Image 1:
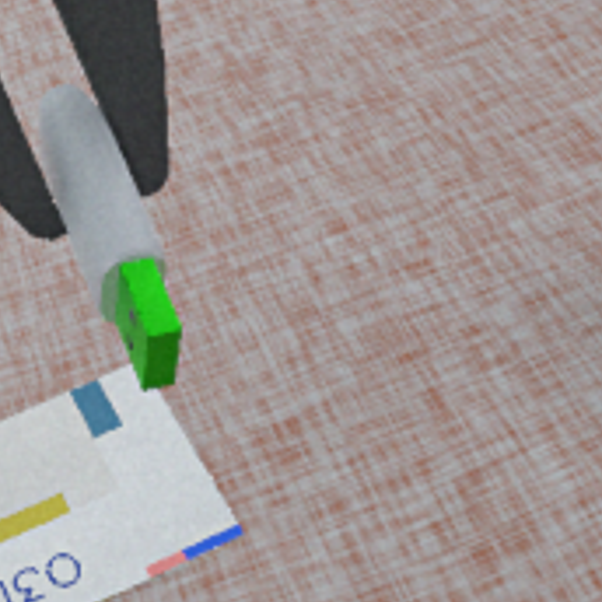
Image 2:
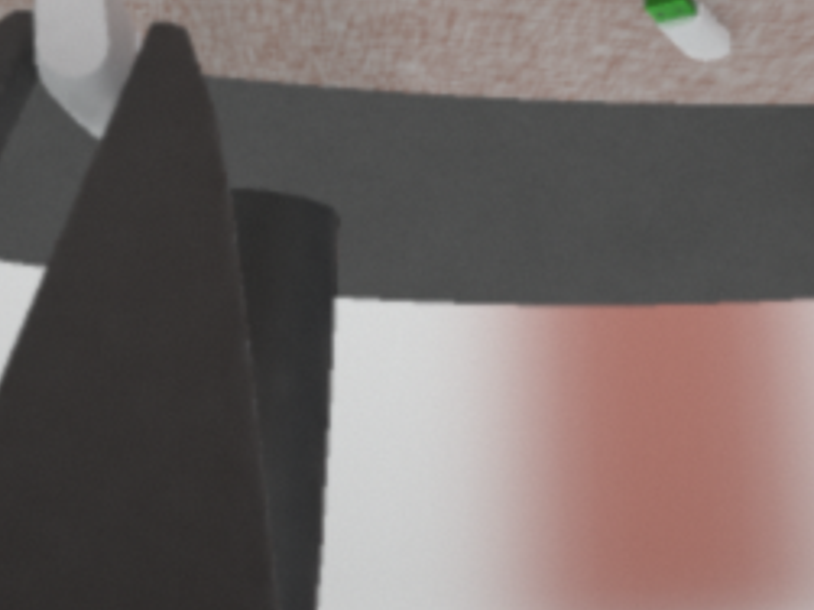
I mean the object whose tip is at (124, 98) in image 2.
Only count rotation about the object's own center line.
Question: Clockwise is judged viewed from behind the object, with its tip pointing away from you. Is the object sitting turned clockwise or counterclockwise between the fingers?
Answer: Counterclockwise

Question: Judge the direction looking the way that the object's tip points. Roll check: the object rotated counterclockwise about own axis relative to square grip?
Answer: Yes

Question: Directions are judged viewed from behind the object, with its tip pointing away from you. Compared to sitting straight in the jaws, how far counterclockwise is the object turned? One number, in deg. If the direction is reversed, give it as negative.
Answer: 13

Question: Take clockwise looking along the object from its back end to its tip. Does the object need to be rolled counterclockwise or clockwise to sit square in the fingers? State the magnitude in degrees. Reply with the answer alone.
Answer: Clockwise, 13 degrees
